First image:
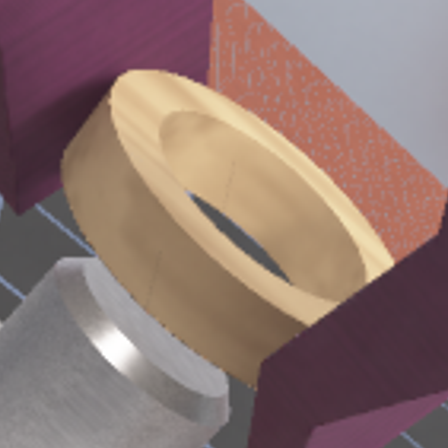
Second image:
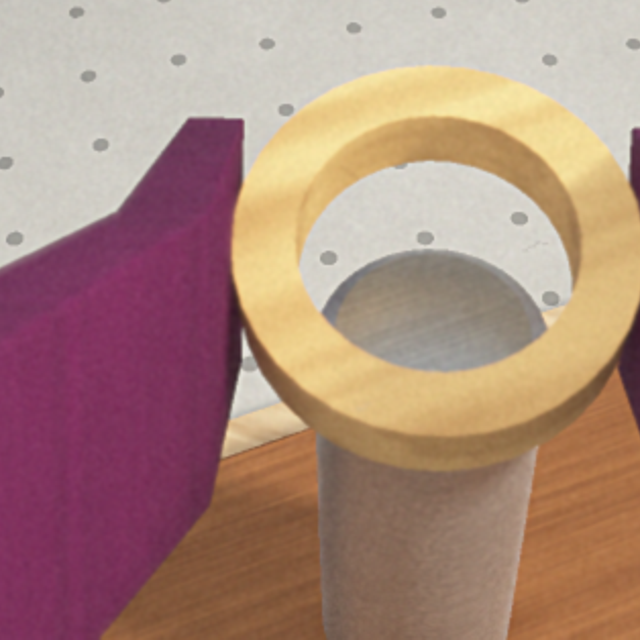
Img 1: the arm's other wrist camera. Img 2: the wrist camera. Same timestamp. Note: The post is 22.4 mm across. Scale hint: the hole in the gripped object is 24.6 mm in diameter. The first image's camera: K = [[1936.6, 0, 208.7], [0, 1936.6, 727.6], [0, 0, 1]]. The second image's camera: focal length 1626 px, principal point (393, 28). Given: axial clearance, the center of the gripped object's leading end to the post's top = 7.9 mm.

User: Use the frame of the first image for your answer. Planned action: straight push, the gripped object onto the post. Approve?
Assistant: Not yet. Swing the gripped object's tail end 2.6° to the right and 7.9° away from the viewer, pivoting on its bottom. Then guide it straight on.
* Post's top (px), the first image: (157, 327)
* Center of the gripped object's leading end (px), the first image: (213, 268)
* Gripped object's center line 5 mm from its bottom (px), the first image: (245, 229)
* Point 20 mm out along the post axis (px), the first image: (298, 173)
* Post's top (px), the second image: (432, 335)
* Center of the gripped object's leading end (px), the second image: (434, 279)
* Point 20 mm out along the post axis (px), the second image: (441, 204)
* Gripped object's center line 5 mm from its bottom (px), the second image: (437, 254)
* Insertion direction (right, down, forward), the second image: [-0.02, 0.69, 0.73]
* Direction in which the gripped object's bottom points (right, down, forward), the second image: [-0.02, 0.57, 0.82]
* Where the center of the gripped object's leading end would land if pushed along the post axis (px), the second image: (431, 328)
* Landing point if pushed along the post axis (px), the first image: (160, 326)
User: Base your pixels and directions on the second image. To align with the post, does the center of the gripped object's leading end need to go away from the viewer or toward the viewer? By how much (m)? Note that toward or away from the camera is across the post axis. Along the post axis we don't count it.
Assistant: Toward, 0.0007 m
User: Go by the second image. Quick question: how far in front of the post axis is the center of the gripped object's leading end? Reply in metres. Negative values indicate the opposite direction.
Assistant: -0.0007
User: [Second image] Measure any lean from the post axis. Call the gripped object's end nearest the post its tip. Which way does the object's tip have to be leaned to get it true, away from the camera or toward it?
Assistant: Toward
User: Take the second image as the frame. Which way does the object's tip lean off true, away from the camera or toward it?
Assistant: Away
